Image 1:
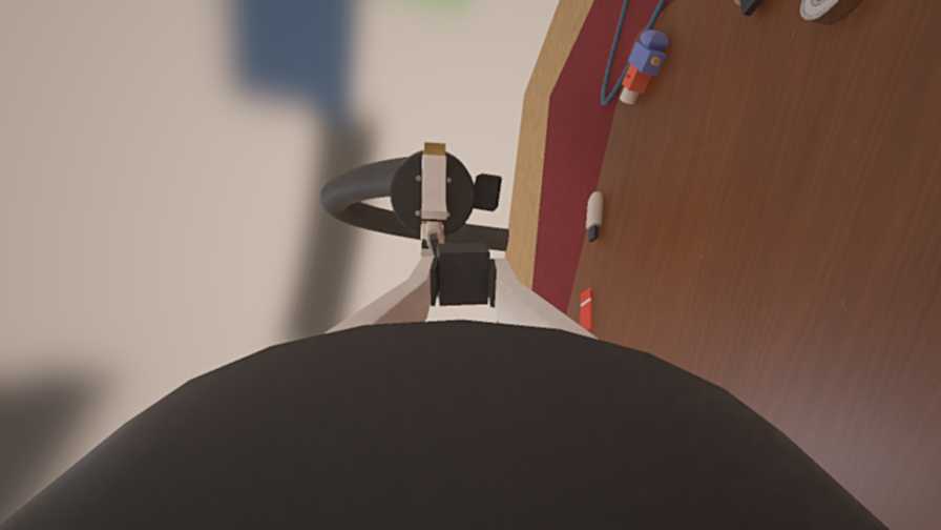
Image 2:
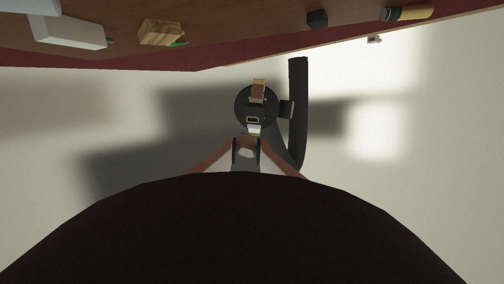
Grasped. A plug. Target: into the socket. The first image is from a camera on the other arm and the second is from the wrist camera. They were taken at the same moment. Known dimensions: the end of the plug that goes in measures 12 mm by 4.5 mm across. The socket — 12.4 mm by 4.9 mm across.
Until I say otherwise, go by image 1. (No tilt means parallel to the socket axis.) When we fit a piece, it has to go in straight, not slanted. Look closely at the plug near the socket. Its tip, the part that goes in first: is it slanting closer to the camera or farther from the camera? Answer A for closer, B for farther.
B
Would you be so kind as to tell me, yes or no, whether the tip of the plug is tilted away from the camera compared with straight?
Yes
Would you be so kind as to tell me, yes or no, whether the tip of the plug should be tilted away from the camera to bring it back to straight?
No
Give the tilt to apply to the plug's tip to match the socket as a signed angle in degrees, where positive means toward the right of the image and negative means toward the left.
+4°
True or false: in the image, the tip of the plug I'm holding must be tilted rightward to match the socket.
True
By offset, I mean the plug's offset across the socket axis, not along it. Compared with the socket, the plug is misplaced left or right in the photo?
Left
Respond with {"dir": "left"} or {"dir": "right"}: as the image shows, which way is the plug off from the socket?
{"dir": "left"}
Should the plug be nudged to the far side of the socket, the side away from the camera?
No
